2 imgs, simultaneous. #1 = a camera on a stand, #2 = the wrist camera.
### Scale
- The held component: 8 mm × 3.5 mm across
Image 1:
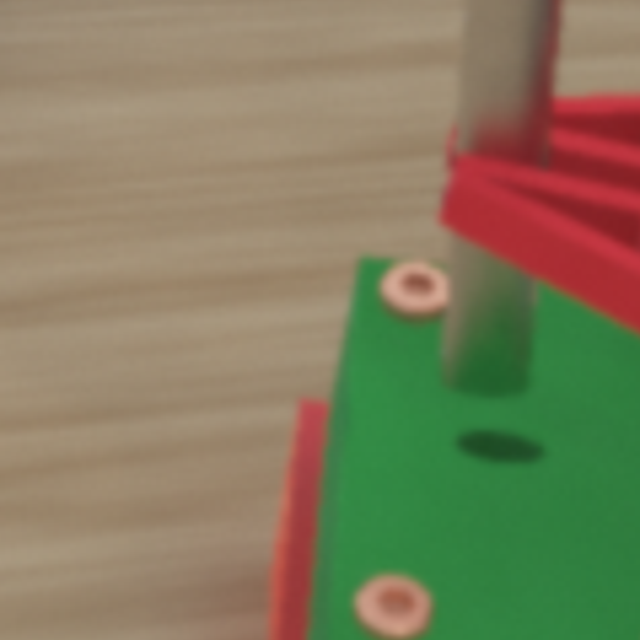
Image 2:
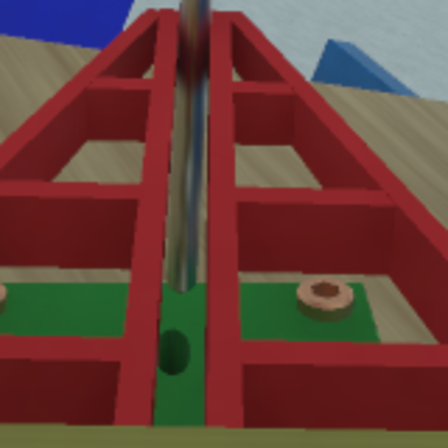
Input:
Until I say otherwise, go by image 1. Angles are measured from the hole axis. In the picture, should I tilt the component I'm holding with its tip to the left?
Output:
Yes
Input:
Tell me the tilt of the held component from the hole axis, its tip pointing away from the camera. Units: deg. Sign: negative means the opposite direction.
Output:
0
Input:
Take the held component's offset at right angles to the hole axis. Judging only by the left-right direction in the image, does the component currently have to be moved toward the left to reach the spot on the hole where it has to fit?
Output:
No
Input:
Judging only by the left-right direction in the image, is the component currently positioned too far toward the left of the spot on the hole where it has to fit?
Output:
Yes
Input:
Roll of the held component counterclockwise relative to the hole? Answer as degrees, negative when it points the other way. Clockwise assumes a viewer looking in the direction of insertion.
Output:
-2
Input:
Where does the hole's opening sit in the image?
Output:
[499, 447]
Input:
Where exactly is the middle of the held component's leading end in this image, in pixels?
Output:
[484, 384]
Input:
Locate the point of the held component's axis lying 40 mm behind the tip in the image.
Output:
[510, 40]
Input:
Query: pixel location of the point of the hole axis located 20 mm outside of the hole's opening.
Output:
[538, 293]
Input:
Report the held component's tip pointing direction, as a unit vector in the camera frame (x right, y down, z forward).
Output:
[0.08, 0.68, 0.73]
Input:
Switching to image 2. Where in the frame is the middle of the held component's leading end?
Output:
[181, 278]
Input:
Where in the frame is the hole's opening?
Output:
[172, 351]
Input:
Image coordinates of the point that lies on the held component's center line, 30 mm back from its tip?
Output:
[195, 8]
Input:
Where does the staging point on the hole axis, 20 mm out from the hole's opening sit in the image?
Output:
[178, 178]
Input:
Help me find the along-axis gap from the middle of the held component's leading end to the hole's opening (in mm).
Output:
7.0 mm
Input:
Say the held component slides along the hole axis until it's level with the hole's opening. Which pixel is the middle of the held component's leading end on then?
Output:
[179, 337]
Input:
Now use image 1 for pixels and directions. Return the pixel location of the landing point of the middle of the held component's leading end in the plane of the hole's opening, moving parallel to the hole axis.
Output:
[471, 437]
